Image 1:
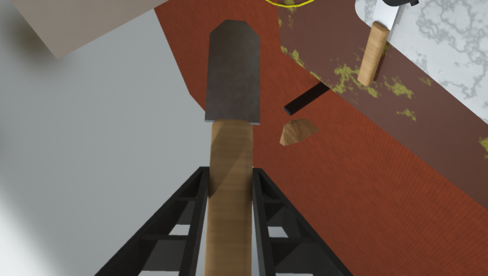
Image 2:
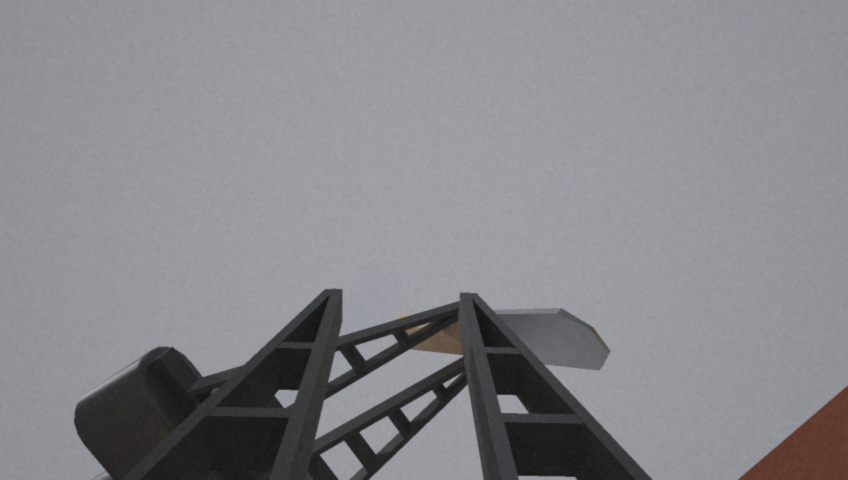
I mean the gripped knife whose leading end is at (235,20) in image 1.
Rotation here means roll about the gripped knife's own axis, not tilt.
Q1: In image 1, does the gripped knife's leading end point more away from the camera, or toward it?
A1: away
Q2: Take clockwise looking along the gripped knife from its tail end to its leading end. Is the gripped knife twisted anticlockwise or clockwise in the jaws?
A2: clockwise
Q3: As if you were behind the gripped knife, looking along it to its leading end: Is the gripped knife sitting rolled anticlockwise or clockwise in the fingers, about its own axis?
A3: clockwise
